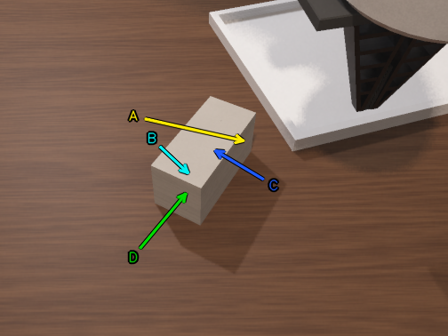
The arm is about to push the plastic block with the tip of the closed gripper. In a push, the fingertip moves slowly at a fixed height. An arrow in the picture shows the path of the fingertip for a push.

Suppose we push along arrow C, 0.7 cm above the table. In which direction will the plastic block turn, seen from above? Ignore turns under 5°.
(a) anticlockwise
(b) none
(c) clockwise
a
